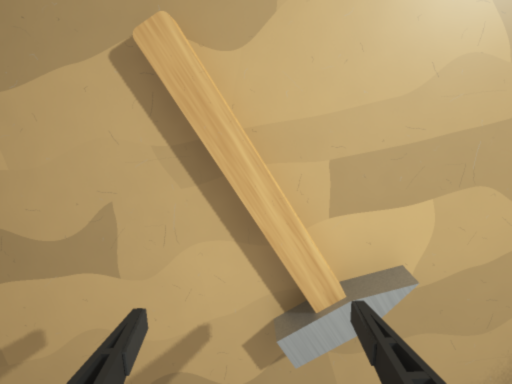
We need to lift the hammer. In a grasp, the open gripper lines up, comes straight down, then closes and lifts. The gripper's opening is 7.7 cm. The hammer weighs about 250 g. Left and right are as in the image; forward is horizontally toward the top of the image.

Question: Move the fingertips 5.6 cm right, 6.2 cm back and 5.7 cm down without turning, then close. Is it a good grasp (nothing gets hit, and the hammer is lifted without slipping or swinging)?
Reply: No.

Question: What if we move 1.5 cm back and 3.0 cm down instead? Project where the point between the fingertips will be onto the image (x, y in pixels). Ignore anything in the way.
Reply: (248, 303)

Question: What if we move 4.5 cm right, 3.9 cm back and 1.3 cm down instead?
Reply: (351, 372)

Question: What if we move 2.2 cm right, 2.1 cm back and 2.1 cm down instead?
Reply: (298, 327)
